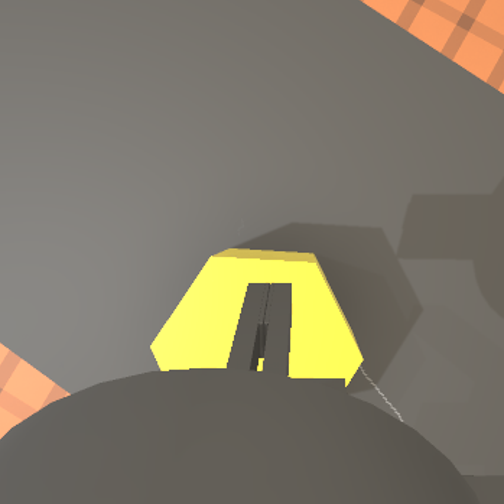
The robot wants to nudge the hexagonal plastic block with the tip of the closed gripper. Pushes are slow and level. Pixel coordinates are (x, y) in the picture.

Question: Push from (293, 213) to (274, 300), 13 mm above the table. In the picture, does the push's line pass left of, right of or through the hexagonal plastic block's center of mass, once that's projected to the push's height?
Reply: Through it

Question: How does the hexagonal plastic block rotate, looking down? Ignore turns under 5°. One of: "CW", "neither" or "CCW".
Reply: neither
